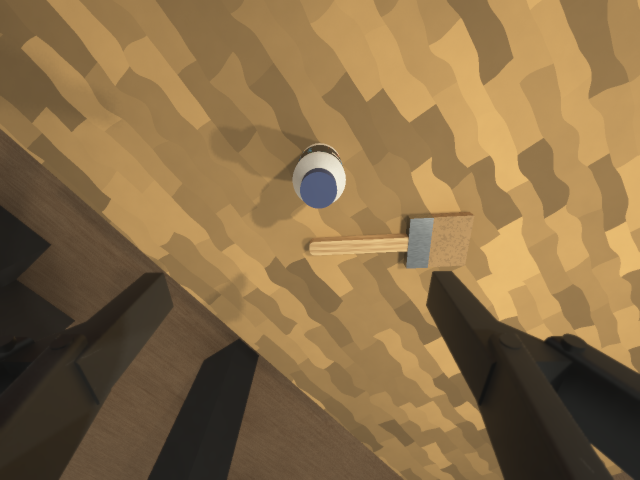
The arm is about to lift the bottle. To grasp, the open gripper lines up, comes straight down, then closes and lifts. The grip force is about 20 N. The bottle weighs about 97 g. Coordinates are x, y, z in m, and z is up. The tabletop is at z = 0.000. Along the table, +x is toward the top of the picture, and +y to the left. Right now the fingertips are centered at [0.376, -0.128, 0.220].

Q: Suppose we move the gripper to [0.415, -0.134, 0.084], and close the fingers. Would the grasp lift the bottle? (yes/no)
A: no

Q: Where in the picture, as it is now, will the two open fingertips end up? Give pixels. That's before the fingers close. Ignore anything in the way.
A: [255, 142] and [384, 140]
